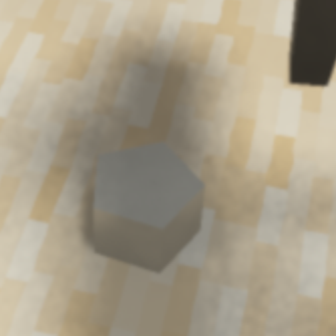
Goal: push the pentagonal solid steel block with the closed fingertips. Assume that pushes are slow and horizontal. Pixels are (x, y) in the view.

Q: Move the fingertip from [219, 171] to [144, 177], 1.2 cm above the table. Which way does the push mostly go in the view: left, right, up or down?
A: left

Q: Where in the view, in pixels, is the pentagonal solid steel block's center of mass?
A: [143, 206]

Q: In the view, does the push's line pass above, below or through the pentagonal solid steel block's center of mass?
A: Above it

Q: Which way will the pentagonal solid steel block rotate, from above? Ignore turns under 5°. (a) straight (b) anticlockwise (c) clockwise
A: b
